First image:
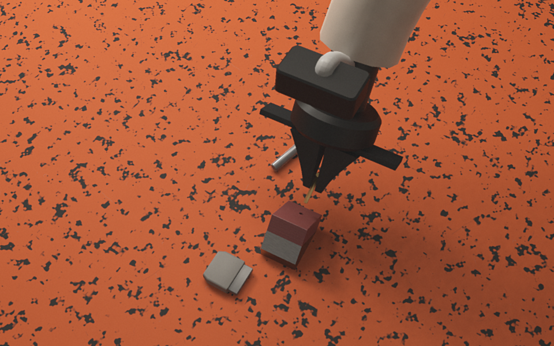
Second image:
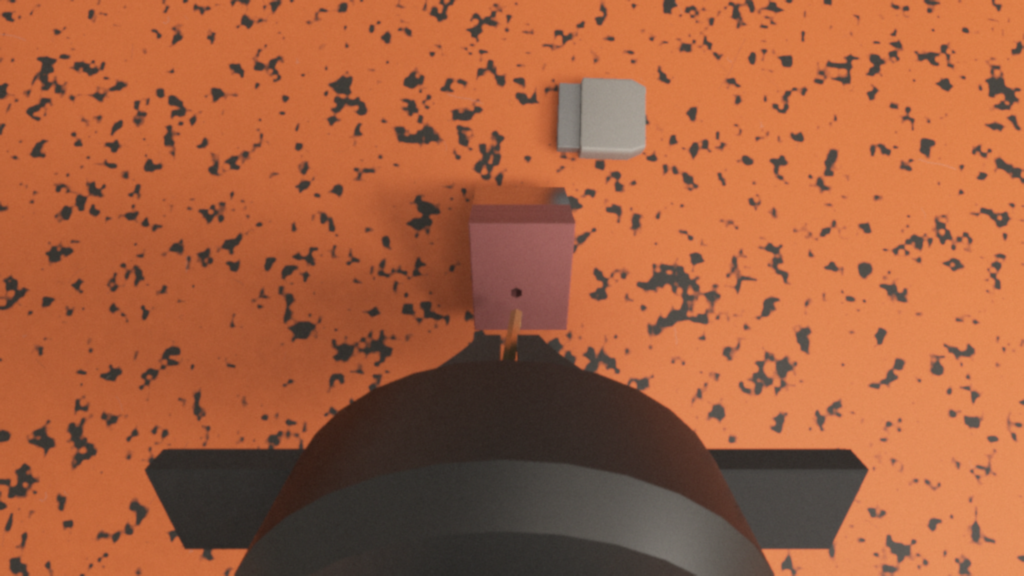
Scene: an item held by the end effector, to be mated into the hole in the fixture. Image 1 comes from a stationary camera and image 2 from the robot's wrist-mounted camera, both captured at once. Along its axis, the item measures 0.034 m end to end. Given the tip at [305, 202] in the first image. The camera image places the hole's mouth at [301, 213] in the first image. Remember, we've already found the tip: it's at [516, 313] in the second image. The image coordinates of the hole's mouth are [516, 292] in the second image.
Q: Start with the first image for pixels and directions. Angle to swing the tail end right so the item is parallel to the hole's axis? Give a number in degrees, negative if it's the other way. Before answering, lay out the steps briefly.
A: Tip at [305, 202]
30 mm back along its center line: [317, 176]
If it were straight, that would be at [315, 174]
The difference has a component of 3.2 px right
At about 1.07 px/mm, that's 3.2 / 1.07 = 3.0 mm
Its tail end leans asin(3.0 / 30) = 6° that way, so its tip points left
=> -6
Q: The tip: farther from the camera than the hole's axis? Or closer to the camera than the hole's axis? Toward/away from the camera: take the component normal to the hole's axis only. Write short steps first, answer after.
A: The first image: tip at [305, 202], hole at [301, 213]
The second image: tip at [516, 313], hole at [516, 292]
Let g be the gap along the axis, d the offset away from the first image's camera, and s the offset to the right in the first image
s ≈ 0.3 mm
In the first image it looks 11.3 mm out along the axis: 0.92 g + 0.4 d = 11.3
In the second image it looks 7.2 mm out along the axis: 0.54 g + 0.83 d + 0.16 s = 7.2
Solving: g = 11.9 mm, d = 0.9 mm
=> farther
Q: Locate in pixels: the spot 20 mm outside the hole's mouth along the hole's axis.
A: [307, 195]
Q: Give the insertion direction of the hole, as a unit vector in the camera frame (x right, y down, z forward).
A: [-0.29, 0.89, 0.36]
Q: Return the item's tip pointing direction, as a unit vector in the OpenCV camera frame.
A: [-0.38, 0.84, 0.38]
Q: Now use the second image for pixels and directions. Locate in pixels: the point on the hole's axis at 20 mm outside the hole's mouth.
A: [516, 324]
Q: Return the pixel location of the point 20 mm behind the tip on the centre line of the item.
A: [510, 350]
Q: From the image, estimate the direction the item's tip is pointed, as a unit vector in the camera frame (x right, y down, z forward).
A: [0.10, -0.53, 0.84]
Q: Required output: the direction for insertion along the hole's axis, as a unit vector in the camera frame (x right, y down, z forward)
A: [0.00, -0.53, 0.85]
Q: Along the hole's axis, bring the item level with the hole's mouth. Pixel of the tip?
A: [516, 294]
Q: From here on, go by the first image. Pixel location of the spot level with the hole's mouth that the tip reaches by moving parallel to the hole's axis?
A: [301, 213]
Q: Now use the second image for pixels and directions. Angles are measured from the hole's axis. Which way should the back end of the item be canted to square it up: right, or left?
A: It should be canted right.
